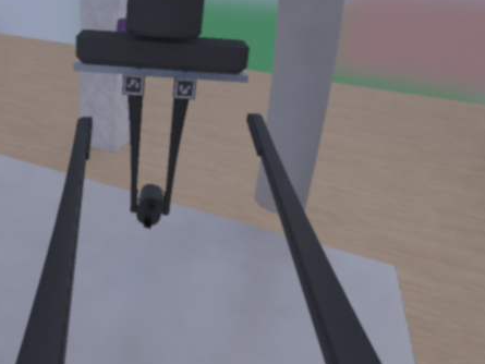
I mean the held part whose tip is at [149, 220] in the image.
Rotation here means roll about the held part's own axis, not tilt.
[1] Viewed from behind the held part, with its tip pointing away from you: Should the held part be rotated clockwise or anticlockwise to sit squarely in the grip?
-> Clockwise

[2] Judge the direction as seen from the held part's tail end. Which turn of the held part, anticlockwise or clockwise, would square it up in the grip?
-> Clockwise

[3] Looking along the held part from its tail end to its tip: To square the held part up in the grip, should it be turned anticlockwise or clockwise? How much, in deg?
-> 11 deg clockwise
